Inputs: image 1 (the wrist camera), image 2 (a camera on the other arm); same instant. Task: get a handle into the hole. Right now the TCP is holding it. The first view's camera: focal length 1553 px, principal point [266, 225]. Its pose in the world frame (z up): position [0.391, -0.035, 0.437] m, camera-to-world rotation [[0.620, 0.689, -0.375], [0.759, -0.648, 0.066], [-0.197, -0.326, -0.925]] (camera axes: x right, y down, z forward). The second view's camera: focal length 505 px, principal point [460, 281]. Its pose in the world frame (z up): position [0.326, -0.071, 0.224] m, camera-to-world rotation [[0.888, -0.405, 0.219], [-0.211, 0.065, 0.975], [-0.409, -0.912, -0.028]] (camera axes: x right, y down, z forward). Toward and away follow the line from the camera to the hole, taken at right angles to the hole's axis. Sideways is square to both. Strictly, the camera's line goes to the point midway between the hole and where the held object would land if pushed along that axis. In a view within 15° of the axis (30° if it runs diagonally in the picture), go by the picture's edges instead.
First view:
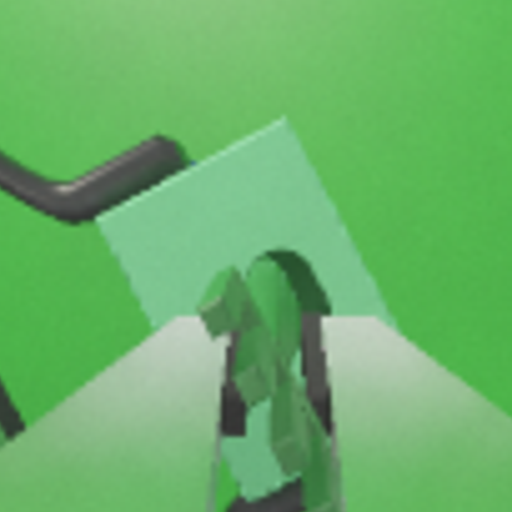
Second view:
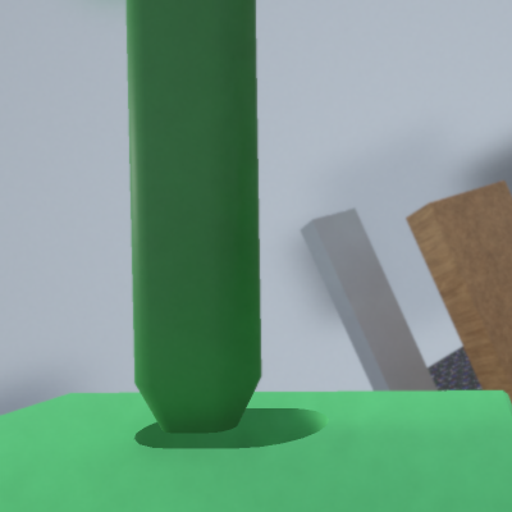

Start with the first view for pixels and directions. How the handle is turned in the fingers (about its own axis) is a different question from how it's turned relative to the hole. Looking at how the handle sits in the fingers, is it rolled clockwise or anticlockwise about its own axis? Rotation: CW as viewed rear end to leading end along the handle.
Anticlockwise
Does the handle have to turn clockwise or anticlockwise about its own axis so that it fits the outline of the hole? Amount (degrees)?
0 degrees
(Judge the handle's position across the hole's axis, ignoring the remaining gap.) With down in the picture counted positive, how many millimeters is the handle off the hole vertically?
-1.6 mm
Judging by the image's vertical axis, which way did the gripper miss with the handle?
Up
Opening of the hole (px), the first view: [287, 298]
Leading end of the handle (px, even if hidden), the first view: [273, 288]
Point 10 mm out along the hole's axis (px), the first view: [288, 304]
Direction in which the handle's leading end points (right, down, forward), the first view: [0.01, -0.03, 1.00]
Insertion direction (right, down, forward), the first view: [0.01, -0.03, 1.00]
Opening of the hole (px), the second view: [236, 425]
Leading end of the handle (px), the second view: [200, 426]
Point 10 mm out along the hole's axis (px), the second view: [234, 308]
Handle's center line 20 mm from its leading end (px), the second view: [196, 184]
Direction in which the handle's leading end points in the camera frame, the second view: [0.00, 1.00, 0.03]
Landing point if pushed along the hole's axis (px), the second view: [201, 430]
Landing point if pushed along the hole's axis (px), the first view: [273, 288]
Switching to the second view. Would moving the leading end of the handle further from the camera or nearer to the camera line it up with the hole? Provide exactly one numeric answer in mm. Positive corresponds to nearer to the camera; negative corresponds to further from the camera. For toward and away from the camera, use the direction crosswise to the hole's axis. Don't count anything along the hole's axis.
0.0
